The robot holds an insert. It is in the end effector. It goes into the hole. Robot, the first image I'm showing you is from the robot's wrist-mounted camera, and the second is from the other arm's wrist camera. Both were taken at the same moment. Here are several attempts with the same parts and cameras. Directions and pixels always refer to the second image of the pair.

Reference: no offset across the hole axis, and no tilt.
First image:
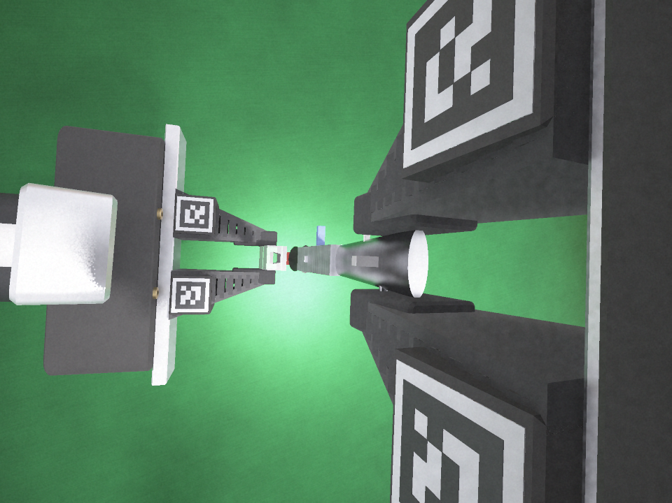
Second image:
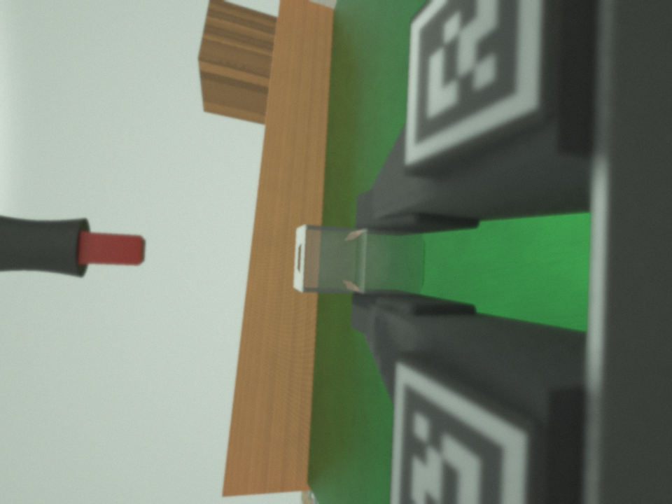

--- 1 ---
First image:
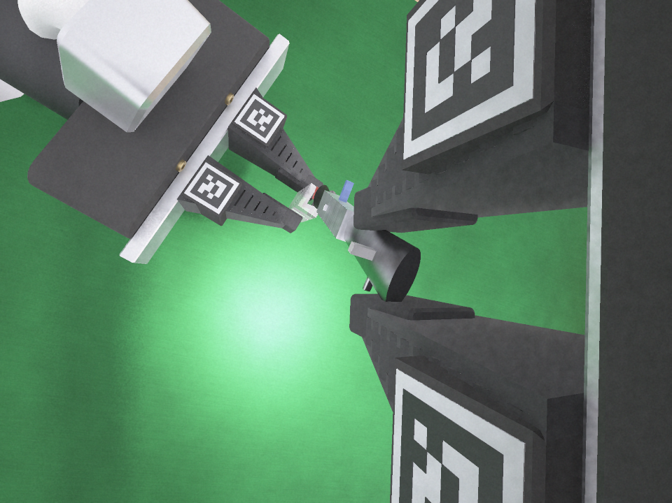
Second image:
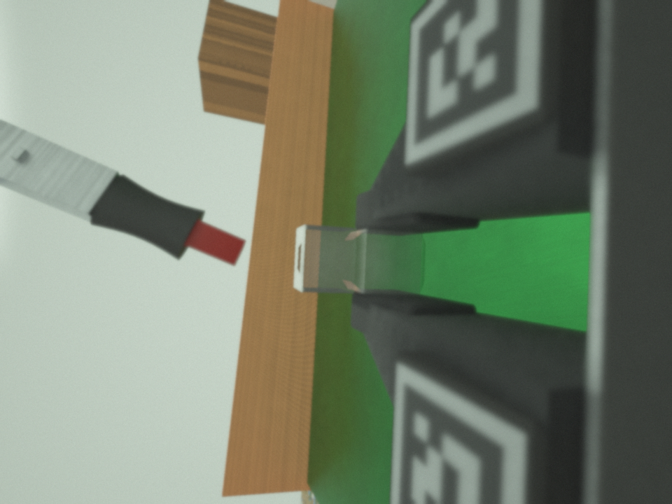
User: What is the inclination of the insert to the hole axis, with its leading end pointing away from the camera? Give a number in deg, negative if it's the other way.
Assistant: -3
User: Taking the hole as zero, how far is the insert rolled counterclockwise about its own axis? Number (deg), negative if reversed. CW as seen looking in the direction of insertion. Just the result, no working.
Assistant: +16
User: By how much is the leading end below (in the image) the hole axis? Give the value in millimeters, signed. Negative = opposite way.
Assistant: 0

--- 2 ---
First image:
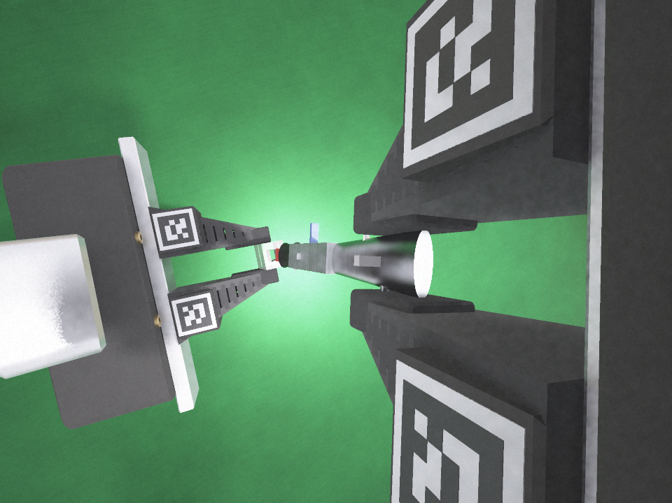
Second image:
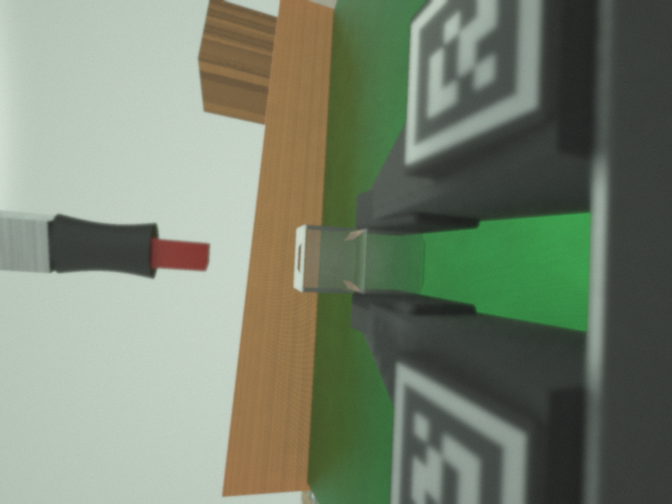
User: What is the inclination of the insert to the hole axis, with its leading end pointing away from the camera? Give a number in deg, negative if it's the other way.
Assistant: -3
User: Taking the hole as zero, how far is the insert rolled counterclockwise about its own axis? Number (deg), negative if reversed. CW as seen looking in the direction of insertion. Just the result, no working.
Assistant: -14
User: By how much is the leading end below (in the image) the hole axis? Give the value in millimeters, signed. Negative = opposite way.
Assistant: 0

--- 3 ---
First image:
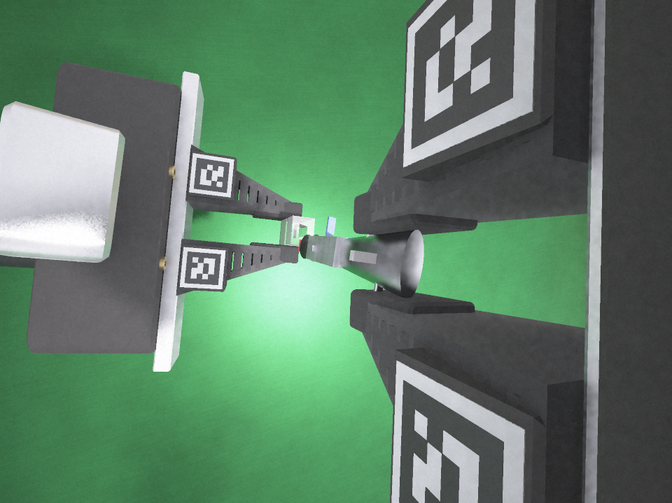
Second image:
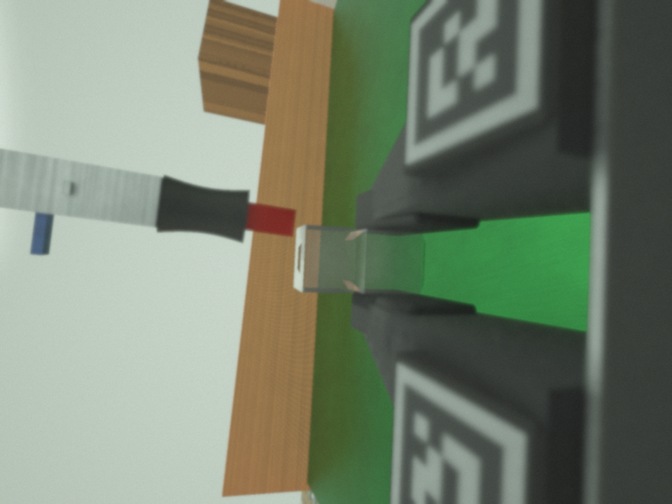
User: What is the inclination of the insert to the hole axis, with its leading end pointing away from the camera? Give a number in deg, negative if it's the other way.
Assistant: +3
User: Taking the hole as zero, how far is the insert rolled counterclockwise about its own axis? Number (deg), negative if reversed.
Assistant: -3
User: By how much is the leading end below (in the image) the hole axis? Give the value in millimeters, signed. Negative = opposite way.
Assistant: -6
